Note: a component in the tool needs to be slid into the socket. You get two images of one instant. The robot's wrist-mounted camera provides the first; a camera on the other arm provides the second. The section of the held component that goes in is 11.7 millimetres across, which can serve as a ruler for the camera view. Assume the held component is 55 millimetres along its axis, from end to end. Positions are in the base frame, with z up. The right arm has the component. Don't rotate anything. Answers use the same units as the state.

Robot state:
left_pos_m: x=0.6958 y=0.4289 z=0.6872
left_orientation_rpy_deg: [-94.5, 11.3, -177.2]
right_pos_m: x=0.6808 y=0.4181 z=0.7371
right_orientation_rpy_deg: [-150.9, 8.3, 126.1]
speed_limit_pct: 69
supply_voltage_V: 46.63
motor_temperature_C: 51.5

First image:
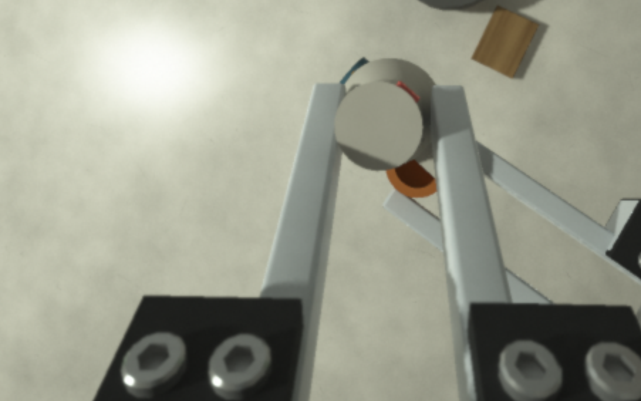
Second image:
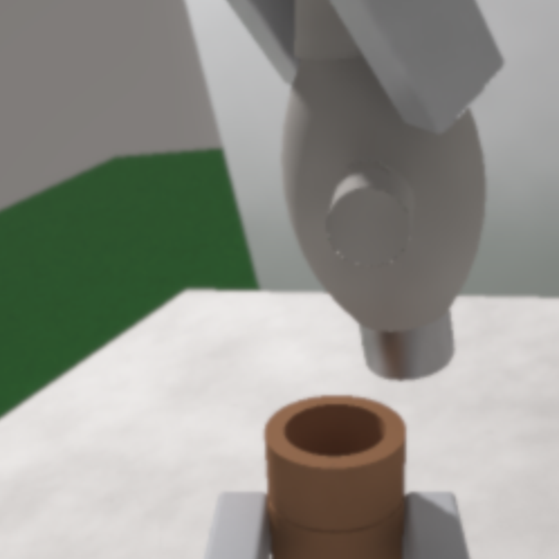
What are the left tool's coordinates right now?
x=0.6958 y=0.4289 z=0.6872
